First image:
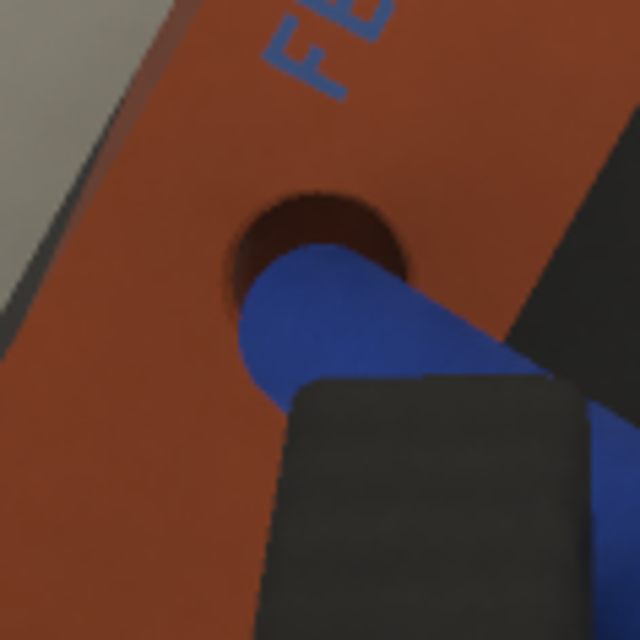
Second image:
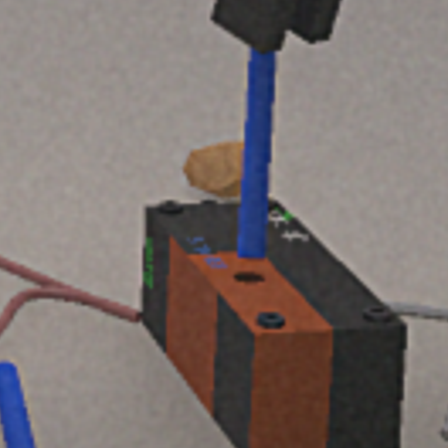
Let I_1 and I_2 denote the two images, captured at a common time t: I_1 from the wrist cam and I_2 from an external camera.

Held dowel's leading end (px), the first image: [318, 327]
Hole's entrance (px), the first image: [318, 283]
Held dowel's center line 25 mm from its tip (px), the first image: [449, 427]
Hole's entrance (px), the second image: [249, 277]
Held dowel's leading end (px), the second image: [251, 257]
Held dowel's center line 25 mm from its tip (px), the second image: [256, 157]
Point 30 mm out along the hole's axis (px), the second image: [255, 160]
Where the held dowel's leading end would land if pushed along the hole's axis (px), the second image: [250, 276]
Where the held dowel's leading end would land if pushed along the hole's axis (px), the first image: [331, 279]
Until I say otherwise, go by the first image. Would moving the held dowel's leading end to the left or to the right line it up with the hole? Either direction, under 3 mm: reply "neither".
neither
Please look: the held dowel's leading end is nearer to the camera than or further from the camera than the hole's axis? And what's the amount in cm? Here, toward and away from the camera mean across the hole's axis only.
0.03 cm nearer
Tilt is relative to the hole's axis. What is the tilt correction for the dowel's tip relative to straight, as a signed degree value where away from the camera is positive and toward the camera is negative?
-21°
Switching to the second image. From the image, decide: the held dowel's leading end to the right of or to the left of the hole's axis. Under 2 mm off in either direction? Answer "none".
none
